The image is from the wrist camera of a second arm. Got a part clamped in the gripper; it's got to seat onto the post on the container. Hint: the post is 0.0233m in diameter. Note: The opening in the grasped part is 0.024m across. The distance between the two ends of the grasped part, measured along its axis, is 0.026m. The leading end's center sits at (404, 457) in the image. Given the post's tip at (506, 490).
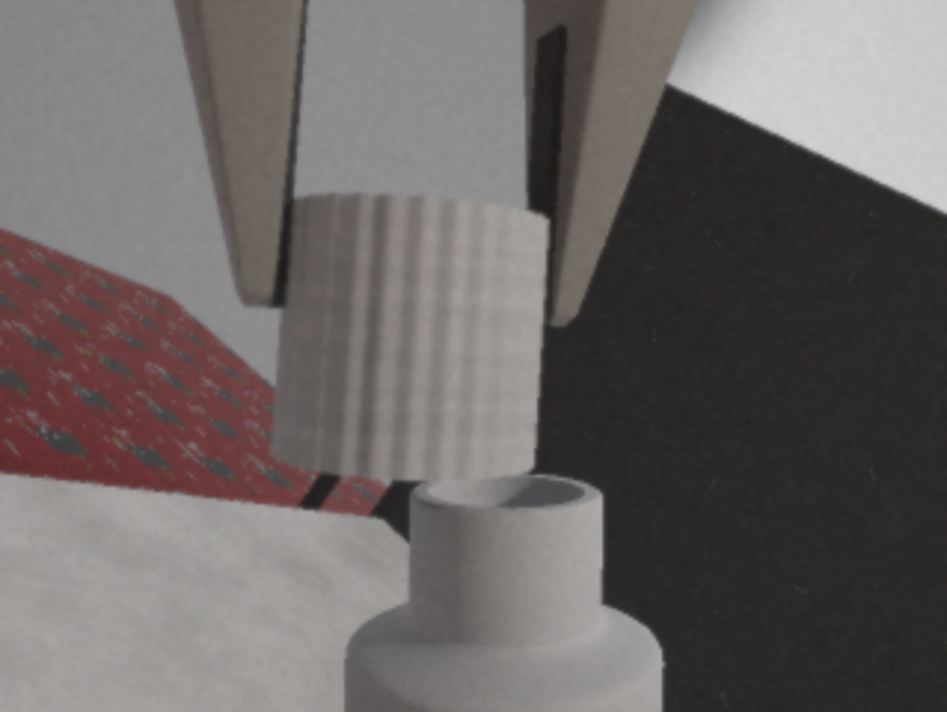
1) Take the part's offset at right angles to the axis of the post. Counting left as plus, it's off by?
12 mm
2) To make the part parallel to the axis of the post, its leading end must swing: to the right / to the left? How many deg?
right, 3°
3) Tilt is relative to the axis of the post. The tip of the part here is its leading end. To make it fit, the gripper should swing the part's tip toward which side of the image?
Right
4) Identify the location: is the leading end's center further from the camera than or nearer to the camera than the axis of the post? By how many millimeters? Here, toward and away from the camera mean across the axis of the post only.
nearer, 12 mm
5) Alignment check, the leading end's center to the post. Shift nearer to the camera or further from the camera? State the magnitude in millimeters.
further, 12 mm
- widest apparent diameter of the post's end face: 184 px
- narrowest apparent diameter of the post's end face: 38 px
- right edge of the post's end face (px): (597, 490)
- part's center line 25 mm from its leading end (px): (419, 226)
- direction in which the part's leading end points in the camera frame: [-0.06, 1.00, -0.05]
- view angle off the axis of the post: 78°
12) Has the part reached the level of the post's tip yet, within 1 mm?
no
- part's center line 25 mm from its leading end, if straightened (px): (408, 225)
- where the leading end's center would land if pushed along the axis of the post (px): (403, 513)
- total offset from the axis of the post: 17 mm
